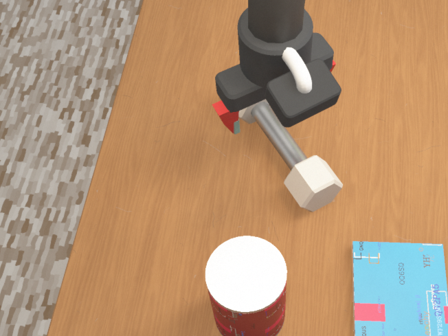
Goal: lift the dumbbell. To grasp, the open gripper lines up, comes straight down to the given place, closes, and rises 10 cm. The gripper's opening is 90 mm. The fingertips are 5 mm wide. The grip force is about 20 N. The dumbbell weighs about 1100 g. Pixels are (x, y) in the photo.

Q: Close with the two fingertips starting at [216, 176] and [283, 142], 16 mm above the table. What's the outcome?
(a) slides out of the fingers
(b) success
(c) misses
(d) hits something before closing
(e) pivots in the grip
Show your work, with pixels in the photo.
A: Way in: a finger hits the dumbbell at [282, 131].
Answer: d
